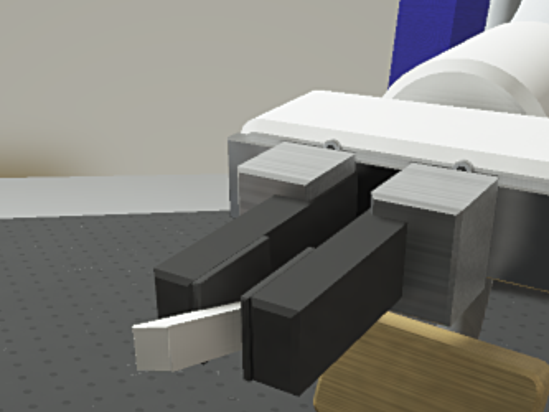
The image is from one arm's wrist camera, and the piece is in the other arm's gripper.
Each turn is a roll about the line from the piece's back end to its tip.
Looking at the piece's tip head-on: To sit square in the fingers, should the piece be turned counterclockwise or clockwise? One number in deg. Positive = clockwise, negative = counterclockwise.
16
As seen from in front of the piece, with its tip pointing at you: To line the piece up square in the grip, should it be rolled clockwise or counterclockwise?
clockwise
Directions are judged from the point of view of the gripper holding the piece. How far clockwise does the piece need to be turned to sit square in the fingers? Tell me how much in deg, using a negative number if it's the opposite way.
-16
